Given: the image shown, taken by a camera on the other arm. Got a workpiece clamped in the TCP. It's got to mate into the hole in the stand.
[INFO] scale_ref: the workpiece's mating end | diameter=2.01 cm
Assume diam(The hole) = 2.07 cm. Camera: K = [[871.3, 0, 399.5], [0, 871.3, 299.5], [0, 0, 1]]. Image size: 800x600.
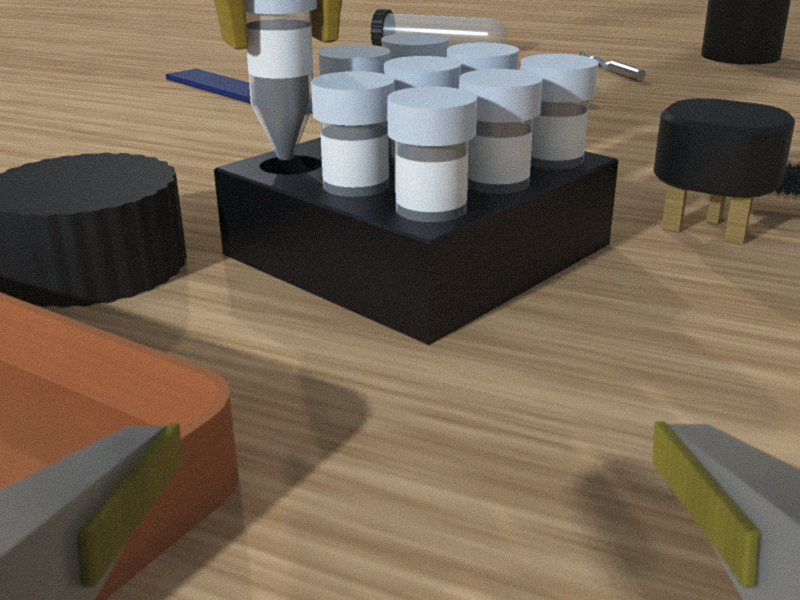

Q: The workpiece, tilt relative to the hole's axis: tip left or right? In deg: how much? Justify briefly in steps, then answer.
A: Tip at (285, 157)
30 mm back along its center line: (280, 64)
If it were straight, that would be at (279, 64)
The difference has a component of 1.2 px right
At about 3.23 px/mm, that's 1.2 / 3.23 = 0.4 mm
Its top leans asin(0.4 / 30) = 1° that way, so its tip points left
Answer: Left, 1 degree
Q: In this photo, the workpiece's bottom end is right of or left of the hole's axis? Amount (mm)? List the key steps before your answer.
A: Tip at (285, 157), hole at (291, 164)
Gap along the axis ≈ 2.1 mm
Pushed straight in, it lands at (286, 163)
Its miss has a component of 4.7 px left
Scale that way ≈ 3.07 px/mm
Offset = 4.7 / 3.07 = 1.5 mm
Answer: Left, 1.5 mm
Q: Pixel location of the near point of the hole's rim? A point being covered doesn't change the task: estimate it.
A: (291, 174)
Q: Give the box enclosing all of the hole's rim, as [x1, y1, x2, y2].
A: [259, 155, 322, 174]
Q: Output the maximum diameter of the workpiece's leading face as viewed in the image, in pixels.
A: 15 px
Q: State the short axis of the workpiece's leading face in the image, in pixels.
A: 5 px
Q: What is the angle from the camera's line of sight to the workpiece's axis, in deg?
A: 72 degrees
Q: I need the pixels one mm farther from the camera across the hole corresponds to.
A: 0.9
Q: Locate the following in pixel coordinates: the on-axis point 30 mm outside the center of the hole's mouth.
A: (284, 72)
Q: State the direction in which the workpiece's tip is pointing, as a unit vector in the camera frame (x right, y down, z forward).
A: [0.00, 0.89, 0.46]
